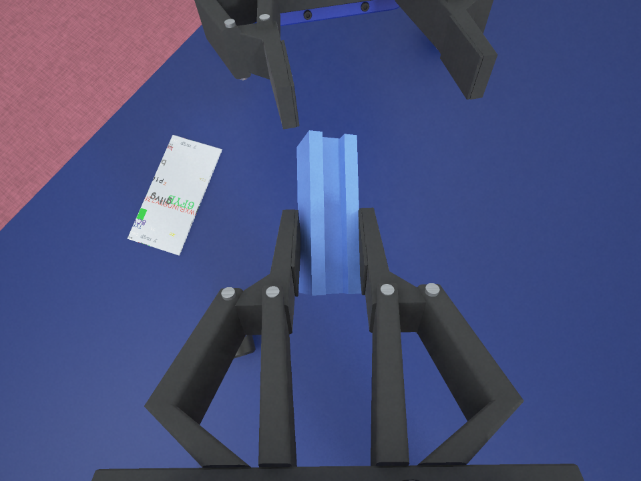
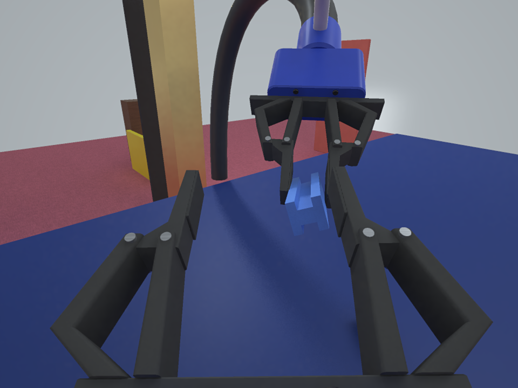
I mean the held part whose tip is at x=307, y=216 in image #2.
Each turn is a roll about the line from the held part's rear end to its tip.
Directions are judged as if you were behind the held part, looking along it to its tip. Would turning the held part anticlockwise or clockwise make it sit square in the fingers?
Anticlockwise

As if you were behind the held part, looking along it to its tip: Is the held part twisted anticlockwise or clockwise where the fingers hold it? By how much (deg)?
19° clockwise

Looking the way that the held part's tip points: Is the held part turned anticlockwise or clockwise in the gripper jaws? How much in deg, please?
19° clockwise
